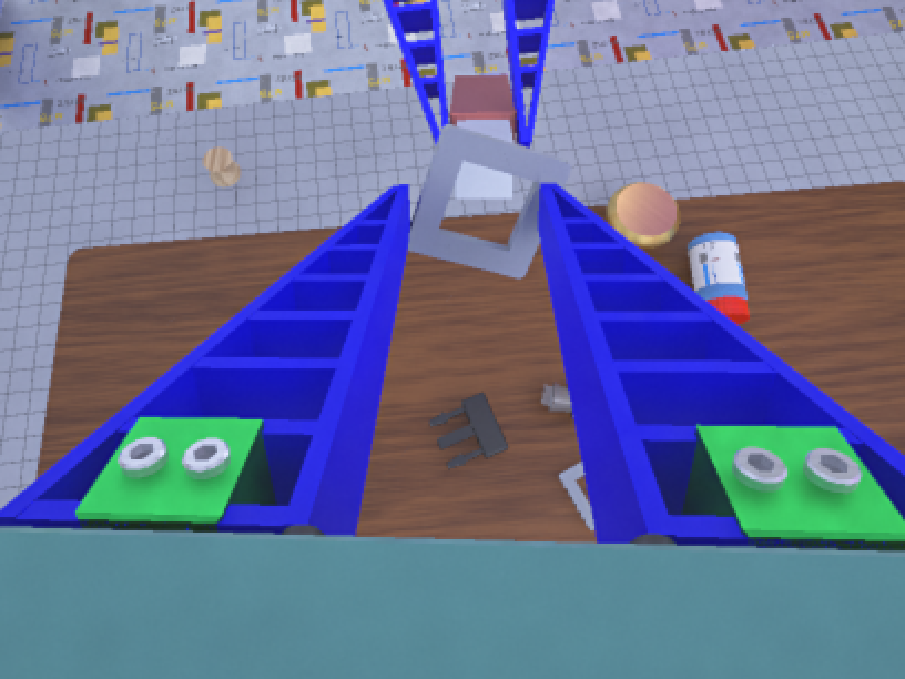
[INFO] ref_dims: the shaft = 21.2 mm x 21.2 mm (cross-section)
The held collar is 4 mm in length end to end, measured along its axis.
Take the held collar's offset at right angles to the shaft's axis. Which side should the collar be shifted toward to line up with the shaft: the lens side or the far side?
the far side

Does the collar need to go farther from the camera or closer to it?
Farther from the camera, by 9.0 mm.

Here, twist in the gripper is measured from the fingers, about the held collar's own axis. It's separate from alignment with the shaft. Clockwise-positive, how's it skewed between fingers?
+20°

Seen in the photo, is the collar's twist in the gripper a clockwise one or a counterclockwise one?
It's a clockwise twist.

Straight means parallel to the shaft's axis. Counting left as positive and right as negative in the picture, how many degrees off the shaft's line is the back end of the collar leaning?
-8°

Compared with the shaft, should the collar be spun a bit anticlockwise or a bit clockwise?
anticlockwise

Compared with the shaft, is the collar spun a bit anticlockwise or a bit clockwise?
clockwise

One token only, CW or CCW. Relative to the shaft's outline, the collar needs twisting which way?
CCW
